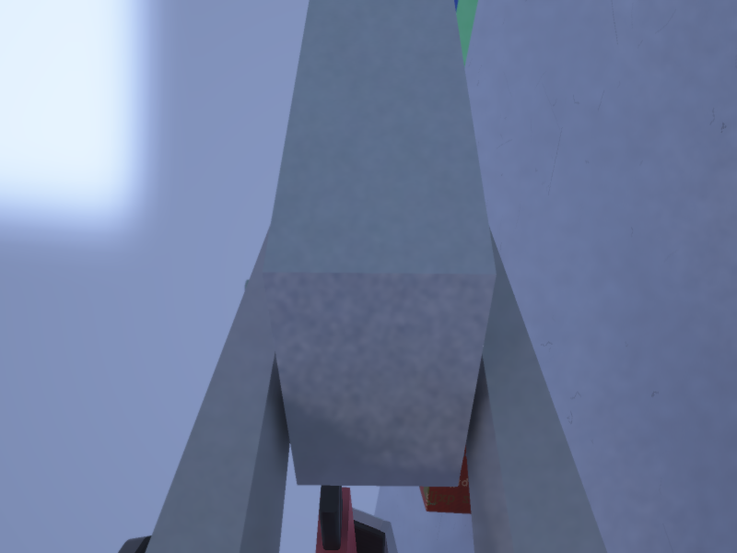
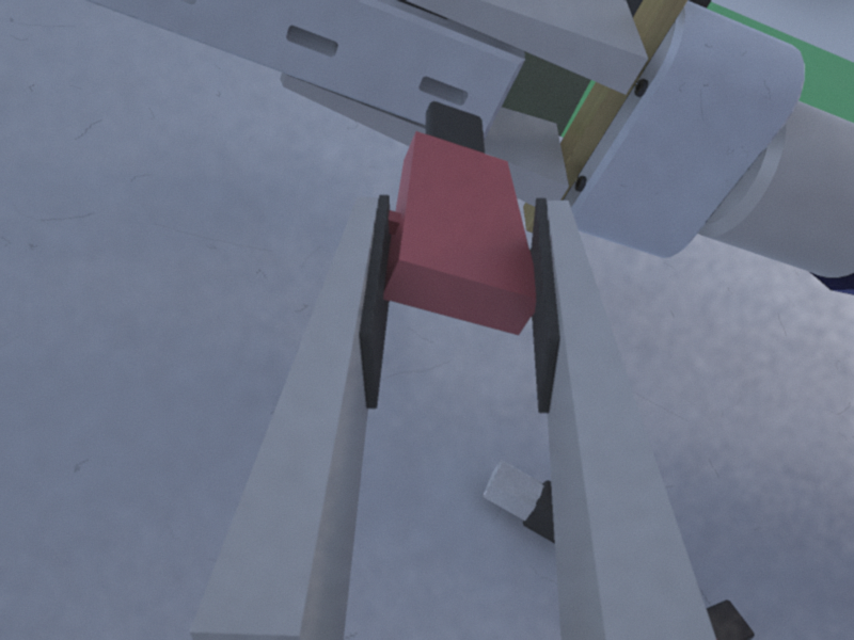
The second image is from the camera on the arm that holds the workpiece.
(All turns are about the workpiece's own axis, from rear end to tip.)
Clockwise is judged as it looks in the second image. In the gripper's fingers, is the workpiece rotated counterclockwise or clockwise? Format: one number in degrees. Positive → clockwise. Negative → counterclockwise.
21
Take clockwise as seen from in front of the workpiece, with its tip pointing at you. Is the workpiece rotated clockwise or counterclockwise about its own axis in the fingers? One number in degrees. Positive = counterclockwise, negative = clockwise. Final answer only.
21
